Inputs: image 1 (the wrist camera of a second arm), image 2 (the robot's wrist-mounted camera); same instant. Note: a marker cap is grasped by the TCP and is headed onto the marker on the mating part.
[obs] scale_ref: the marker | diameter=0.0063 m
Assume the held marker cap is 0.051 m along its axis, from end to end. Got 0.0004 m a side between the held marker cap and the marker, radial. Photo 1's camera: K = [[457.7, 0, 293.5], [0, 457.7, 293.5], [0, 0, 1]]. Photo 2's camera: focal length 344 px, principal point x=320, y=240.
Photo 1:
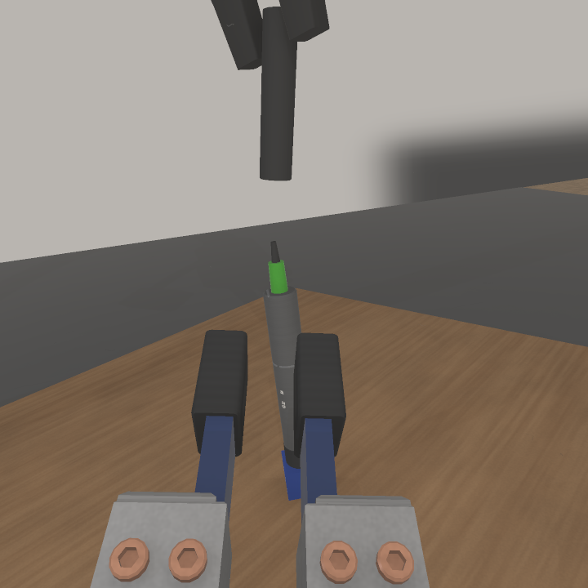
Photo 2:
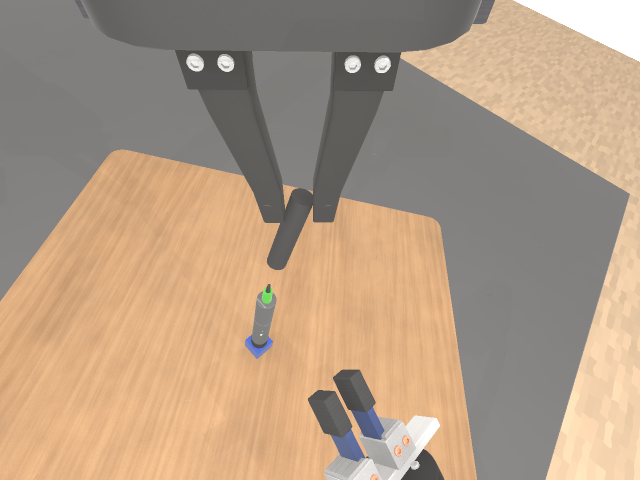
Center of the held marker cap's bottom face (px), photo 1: x=275, y=179
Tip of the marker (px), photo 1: x=273, y=241
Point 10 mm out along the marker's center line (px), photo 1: x=269, y=213
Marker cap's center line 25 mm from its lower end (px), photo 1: x=277, y=100
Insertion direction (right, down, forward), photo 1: [0.11, 0.94, 0.32]
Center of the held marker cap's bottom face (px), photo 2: x=276, y=262
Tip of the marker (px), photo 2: x=269, y=285
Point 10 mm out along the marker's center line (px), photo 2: x=270, y=276
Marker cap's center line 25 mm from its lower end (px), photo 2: x=288, y=233
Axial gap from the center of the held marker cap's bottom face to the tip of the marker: 2.1 cm
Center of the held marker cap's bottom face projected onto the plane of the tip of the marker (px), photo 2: x=272, y=281
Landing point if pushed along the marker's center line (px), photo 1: x=282, y=239
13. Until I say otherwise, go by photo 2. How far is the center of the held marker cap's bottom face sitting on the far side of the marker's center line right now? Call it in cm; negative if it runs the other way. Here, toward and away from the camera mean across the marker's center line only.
+0.3
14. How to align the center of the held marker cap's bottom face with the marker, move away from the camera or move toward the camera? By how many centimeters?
0.3 cm toward
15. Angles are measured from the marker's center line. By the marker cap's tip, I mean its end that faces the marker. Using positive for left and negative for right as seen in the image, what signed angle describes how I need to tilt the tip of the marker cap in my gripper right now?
-7°
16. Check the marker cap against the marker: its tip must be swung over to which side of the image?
Right
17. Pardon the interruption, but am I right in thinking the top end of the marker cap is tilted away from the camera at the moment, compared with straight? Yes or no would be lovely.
Yes
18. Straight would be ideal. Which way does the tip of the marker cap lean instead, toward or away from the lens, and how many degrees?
Toward the lens, 6°
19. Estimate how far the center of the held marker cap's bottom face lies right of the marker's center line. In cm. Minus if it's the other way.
+0.2
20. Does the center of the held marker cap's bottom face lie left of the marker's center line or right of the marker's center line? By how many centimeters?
0.2 cm right
